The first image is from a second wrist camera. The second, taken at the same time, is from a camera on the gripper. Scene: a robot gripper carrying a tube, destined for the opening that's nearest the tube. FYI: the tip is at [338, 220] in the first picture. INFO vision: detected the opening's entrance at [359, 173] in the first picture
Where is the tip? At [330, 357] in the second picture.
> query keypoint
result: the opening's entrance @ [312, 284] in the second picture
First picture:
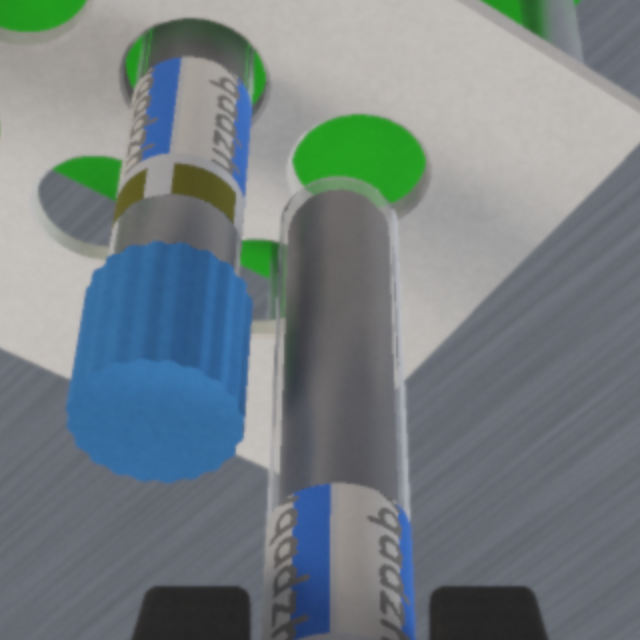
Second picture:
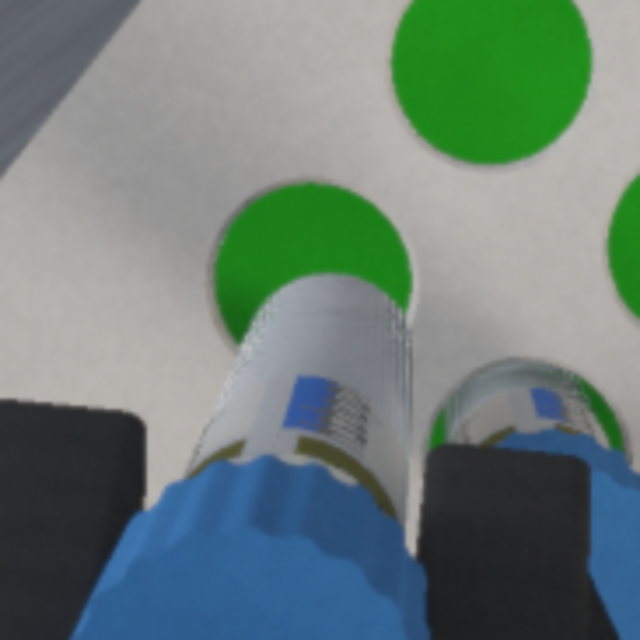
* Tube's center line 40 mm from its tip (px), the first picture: [338, 600]
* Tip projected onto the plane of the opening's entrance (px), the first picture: [339, 145]
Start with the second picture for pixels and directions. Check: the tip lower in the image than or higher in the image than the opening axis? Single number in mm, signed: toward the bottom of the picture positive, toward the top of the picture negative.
3.0
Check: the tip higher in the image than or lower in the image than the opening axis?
Lower
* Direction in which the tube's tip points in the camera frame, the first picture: [0.00, -0.71, 0.71]
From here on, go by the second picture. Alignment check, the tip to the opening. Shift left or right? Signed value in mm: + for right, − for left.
-1.4
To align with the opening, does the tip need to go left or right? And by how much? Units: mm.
Left, 1.4 mm
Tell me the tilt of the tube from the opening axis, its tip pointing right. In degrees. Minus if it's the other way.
0.7
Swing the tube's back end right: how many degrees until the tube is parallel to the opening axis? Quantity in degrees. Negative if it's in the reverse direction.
0.7
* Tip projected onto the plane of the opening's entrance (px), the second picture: [335, 336]
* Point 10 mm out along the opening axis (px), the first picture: [358, 248]
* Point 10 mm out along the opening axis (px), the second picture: [306, 302]
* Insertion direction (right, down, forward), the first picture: [0.01, -0.74, 0.68]
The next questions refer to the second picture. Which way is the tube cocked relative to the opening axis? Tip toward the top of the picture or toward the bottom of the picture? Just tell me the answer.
Up
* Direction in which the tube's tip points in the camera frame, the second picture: [0.04, -0.25, 0.97]
